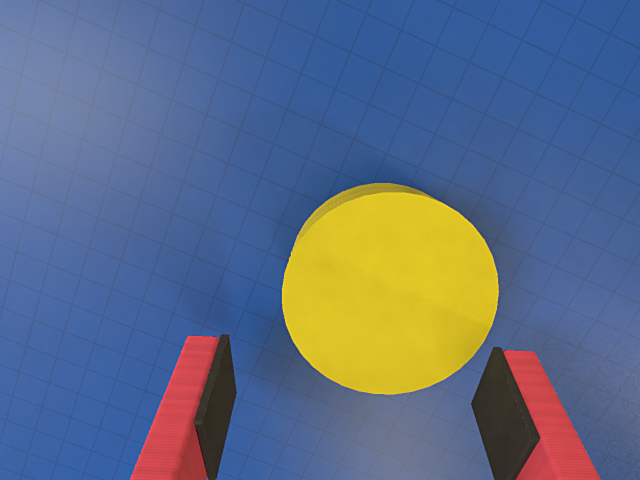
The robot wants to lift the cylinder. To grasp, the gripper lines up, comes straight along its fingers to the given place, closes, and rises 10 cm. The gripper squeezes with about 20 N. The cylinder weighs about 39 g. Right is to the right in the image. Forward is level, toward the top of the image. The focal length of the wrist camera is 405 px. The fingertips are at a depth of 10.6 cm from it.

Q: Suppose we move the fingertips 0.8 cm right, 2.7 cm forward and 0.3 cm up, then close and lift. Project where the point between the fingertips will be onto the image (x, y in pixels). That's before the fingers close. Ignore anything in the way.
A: (394, 274)

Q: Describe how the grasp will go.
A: It's held firmly, and lifts cleanly.

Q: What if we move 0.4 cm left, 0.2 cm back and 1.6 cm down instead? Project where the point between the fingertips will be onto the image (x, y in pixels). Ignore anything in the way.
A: (341, 348)
